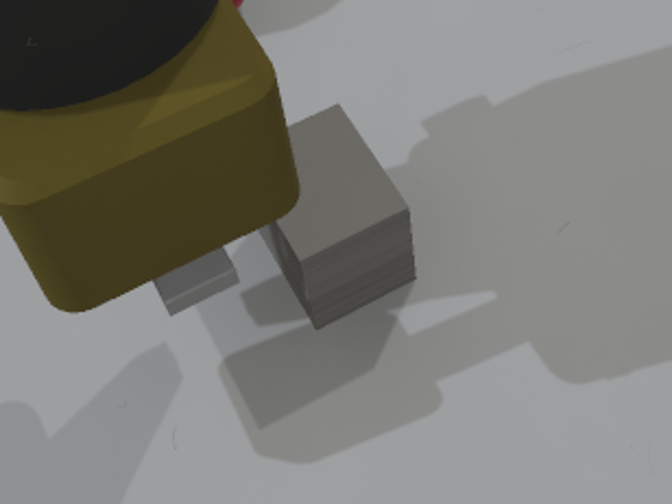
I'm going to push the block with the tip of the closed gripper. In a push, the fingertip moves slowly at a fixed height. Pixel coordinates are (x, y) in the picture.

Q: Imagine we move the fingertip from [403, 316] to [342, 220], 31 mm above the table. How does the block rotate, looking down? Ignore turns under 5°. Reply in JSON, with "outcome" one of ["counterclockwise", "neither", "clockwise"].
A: {"outcome": "neither"}

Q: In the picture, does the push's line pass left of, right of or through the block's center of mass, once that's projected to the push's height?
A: Through it

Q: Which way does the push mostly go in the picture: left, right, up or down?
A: up
